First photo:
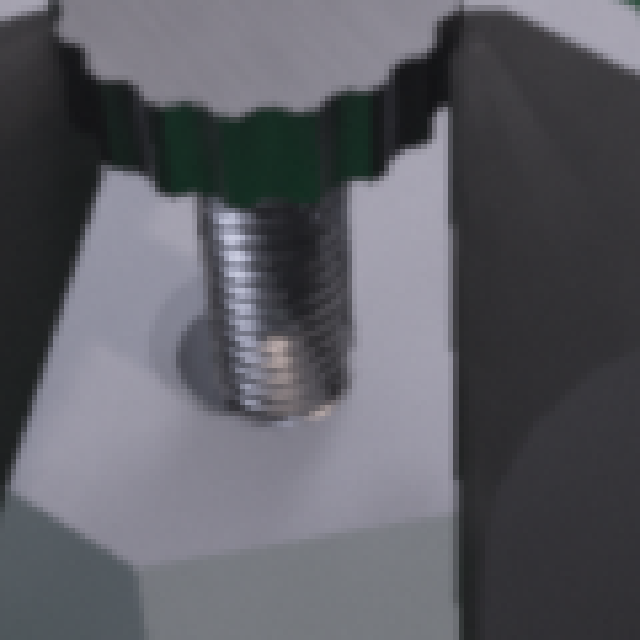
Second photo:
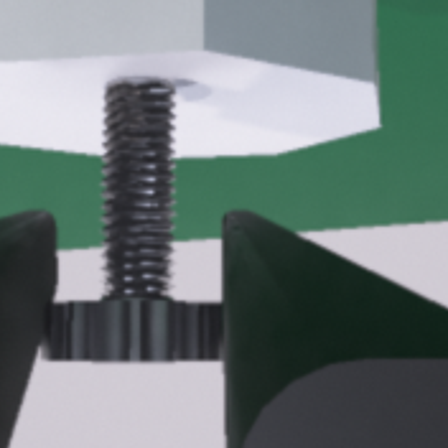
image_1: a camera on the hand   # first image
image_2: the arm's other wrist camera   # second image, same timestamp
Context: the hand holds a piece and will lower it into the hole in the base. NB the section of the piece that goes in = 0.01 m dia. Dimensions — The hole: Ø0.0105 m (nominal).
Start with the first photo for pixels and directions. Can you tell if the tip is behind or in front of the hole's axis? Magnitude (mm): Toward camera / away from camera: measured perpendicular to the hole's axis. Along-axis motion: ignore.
In front, 3.8 mm
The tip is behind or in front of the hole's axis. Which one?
In front
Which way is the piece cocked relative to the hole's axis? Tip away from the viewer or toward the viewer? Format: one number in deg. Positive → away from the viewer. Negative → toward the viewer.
0
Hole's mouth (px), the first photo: (249, 336)
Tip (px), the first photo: (284, 374)
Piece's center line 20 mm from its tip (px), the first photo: (270, 167)
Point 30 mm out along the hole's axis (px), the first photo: (221, 10)
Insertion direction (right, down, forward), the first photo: [0.00, 0.78, 0.62]
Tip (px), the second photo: (139, 85)
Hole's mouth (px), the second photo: (161, 91)
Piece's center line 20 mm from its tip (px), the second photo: (138, 235)
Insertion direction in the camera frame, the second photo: [0.00, -0.99, 0.16]
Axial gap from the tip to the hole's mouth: 0.2 mm
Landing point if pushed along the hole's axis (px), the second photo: (140, 84)
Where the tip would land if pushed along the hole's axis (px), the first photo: (284, 375)
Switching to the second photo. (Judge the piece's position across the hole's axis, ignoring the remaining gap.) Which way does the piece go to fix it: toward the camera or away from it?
Away from the camera, 3.3 mm.
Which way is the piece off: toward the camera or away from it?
Toward the camera, 3.3 mm.
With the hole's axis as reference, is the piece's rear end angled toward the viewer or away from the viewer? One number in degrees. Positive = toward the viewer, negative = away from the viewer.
0
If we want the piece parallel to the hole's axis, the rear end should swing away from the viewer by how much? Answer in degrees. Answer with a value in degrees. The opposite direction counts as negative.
0
